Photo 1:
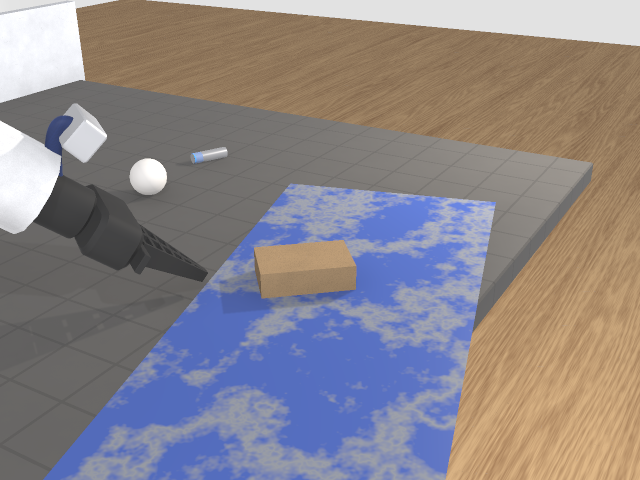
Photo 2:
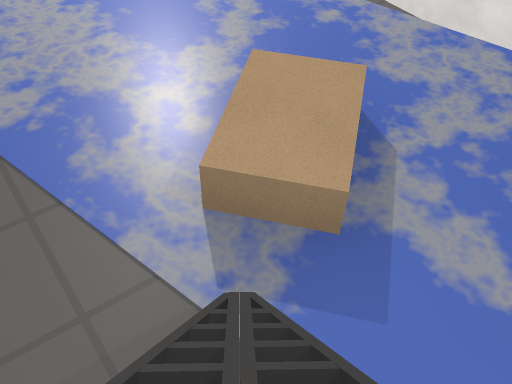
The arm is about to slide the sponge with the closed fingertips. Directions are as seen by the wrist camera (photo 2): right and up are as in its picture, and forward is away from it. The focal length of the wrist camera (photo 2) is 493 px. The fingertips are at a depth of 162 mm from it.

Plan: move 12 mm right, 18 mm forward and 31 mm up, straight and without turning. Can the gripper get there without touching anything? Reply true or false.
true

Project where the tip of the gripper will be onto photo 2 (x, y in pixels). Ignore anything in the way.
(273, 210)

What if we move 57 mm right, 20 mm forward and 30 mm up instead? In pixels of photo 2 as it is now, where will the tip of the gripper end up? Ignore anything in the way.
(394, 213)

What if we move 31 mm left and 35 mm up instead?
(144, 201)

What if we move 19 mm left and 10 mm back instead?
(177, 315)

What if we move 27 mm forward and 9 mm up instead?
(241, 269)
